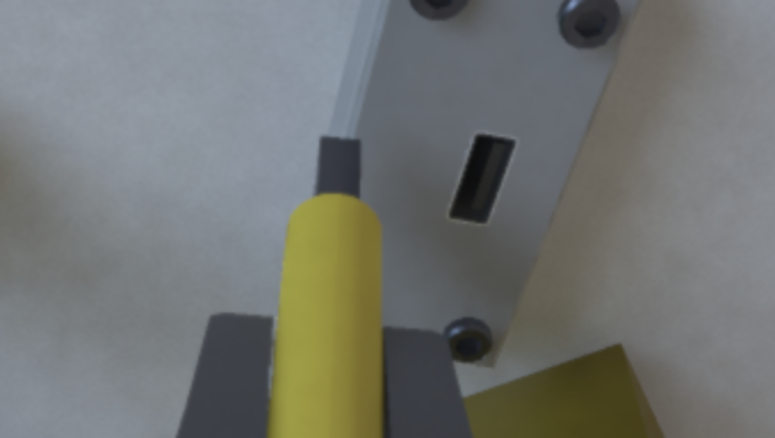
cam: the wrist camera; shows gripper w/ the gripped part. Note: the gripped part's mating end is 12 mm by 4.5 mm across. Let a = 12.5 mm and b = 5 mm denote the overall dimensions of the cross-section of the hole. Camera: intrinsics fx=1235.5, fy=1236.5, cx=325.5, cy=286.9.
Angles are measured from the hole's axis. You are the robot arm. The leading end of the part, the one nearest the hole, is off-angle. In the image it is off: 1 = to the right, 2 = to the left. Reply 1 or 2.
1
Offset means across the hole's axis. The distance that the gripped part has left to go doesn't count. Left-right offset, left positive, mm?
16.7 mm
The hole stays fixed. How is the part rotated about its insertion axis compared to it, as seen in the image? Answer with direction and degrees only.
counterclockwise 6 degrees
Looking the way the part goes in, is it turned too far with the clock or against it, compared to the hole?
Against it
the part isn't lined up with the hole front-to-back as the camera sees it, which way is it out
forward, toward the camera
